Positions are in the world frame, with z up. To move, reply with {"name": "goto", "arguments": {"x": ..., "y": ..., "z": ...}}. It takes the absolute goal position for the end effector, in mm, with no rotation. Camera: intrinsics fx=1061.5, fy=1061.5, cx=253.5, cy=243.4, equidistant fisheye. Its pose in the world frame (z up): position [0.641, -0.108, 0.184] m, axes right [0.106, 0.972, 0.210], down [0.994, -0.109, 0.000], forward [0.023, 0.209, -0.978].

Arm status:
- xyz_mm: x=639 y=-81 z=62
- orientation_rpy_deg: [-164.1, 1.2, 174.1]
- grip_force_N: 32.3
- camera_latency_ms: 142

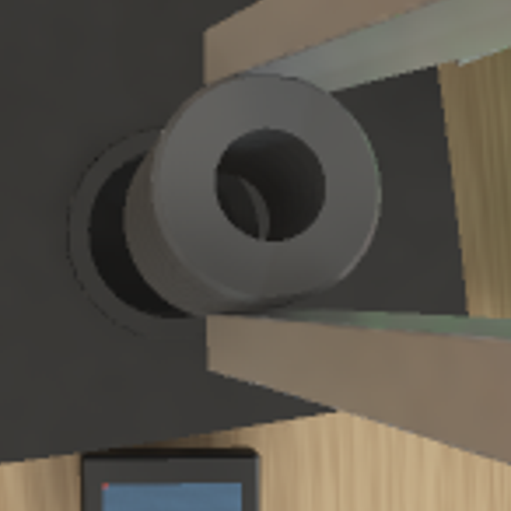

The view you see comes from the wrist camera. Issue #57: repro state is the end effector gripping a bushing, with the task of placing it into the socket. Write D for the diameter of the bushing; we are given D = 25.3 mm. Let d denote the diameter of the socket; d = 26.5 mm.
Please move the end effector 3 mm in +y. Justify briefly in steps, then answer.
Now at x=639 y=-81 z=62
Move by x=0 y=3 z=0
x: 639 + 0 = 639
y: -81 + 3 = -78
z: 62 + 0 = 62
Answer: {"name": "goto", "arguments": {"x": 639, "y": -78, "z": 62}}

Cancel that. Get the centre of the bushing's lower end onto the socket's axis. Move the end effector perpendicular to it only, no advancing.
{"name": "goto", "arguments": {"x": 640, "y": -83, "z": 62}}
